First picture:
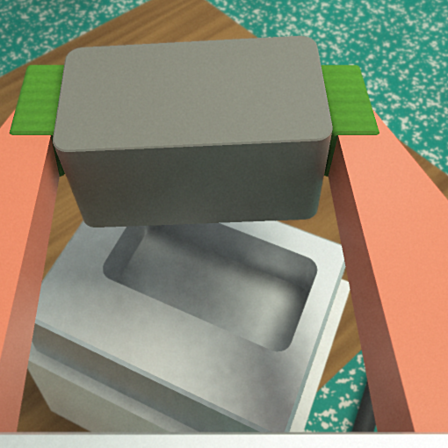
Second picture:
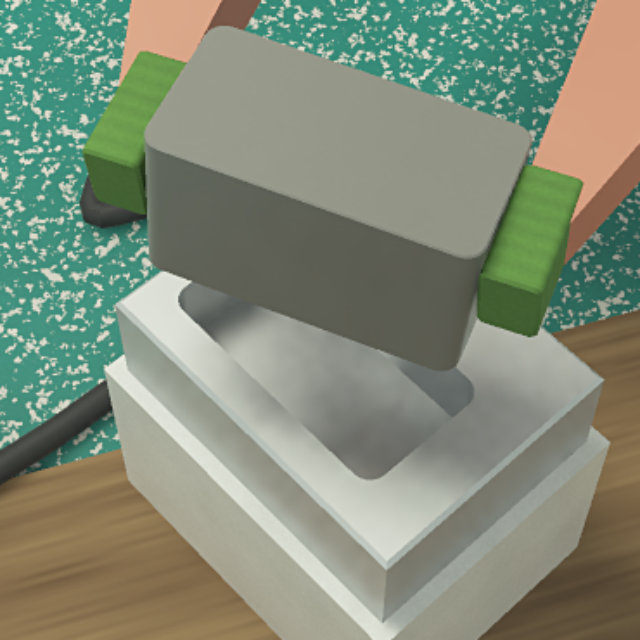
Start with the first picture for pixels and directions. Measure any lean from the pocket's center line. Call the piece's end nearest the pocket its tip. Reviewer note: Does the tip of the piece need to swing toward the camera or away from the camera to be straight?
The tip needs to swing 3° toward the camera.

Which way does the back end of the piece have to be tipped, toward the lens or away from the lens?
Away from the lens

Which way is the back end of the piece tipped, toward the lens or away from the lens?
Toward the lens

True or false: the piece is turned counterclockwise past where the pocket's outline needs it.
True

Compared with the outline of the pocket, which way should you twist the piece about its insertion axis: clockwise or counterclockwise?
Twist it clockwise.

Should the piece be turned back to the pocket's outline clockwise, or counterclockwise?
clockwise

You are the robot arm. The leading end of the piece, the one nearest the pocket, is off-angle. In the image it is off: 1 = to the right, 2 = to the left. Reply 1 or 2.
1

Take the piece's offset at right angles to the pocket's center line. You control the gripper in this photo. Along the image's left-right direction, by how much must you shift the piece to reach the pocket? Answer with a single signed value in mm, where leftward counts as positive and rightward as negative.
-3 mm

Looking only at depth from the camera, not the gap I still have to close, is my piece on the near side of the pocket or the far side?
It's on the far side.

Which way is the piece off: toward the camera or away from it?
Away from the camera, 5 mm.

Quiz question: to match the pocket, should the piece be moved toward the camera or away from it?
Toward it
